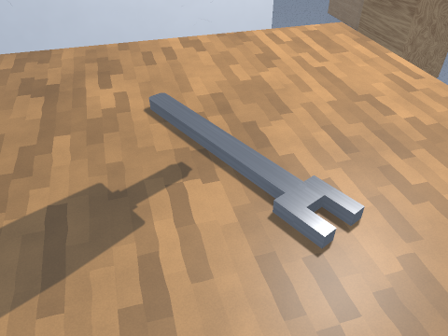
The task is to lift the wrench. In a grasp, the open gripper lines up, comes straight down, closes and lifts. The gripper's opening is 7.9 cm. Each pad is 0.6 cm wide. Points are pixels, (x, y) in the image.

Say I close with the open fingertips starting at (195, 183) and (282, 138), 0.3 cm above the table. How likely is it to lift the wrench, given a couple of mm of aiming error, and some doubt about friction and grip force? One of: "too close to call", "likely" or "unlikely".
likely
